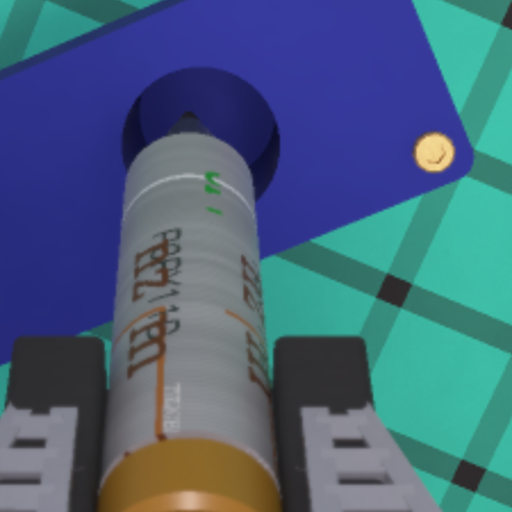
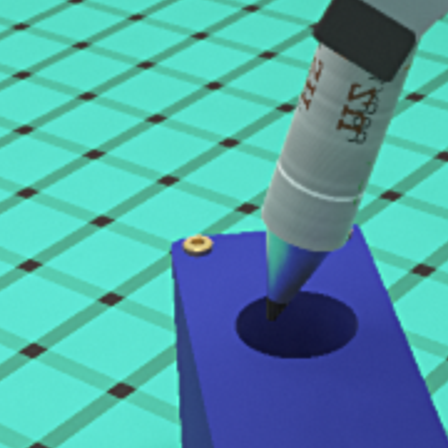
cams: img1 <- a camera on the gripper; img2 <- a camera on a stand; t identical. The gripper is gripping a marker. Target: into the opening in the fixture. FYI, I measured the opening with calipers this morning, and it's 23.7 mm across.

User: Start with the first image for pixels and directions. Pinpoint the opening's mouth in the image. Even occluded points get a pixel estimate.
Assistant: (200, 145)

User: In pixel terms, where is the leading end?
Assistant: (189, 116)

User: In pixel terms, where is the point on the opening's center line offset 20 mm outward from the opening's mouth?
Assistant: (195, 170)

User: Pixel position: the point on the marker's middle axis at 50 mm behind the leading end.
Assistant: (189, 312)

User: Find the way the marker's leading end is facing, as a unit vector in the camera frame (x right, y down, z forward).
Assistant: [0.00, -0.45, 0.89]

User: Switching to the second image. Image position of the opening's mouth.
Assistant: (296, 323)

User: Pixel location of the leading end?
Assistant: (270, 318)

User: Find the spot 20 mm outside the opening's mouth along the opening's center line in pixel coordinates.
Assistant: (294, 232)

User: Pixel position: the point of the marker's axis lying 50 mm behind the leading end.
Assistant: (349, 96)

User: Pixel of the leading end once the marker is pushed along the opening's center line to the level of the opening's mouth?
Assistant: (270, 325)

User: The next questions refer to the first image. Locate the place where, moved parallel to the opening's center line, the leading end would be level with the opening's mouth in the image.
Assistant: (189, 114)

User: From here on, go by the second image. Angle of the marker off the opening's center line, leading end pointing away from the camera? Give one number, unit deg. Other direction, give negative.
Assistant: 2.4

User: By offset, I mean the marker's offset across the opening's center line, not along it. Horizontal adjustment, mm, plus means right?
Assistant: 5 mm

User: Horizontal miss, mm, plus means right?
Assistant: -5 mm

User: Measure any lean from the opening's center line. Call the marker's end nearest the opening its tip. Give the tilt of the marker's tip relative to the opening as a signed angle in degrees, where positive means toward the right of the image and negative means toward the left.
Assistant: -18.1°

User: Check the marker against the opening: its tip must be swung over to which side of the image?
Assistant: Right

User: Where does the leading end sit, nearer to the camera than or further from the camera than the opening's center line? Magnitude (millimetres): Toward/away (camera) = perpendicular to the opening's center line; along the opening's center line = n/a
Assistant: 0 mm
